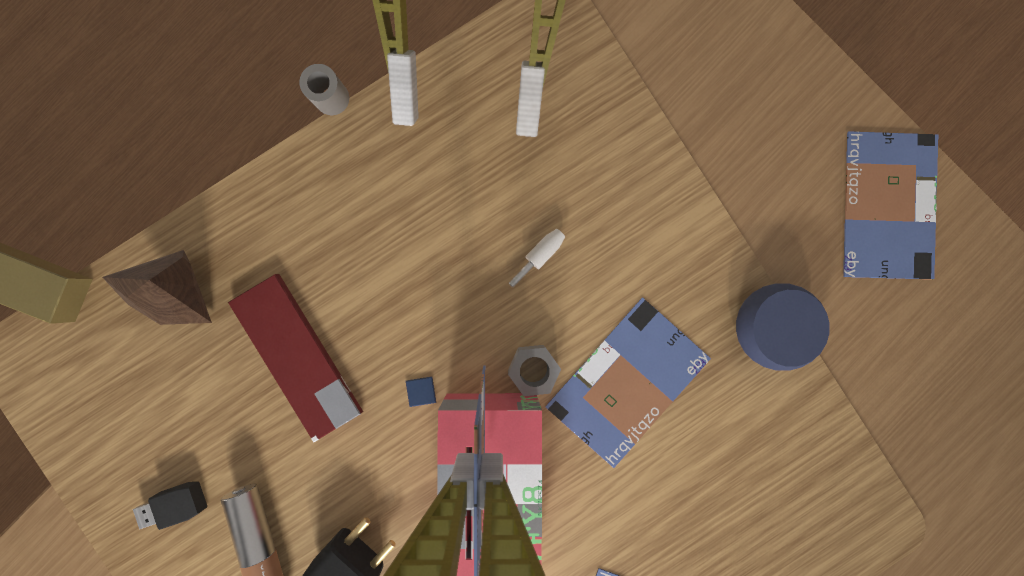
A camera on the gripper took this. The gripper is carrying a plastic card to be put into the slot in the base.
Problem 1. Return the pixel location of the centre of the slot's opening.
(469, 503)

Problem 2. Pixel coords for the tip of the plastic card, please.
(484, 421)

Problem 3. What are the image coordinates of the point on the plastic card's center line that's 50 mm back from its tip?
(480, 465)

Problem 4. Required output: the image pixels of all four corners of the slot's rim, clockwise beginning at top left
(466, 447), (471, 447), (471, 558), (466, 558)

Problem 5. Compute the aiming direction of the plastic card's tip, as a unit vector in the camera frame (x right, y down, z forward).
[-0.02, -0.04, 1.00]

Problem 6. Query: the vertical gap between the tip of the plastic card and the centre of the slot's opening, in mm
9.7 mm

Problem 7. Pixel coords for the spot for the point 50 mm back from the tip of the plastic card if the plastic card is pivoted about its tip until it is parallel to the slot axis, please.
(479, 460)

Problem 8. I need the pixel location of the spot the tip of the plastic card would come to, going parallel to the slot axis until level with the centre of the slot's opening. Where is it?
(484, 415)

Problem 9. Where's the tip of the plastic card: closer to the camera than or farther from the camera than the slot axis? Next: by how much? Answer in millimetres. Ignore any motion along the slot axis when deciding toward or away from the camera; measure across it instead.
closer, 44.3 mm

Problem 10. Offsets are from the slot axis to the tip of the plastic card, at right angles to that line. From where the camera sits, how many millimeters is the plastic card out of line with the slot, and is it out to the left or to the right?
1.9 mm, to the right

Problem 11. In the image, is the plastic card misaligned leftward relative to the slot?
No

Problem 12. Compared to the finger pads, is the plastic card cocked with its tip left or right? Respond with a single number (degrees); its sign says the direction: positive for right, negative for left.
0

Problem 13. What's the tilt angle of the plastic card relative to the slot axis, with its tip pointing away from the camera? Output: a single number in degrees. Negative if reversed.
-2

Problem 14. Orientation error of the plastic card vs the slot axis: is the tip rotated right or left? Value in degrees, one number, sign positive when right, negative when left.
-1

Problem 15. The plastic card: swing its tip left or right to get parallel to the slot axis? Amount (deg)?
right, 1°
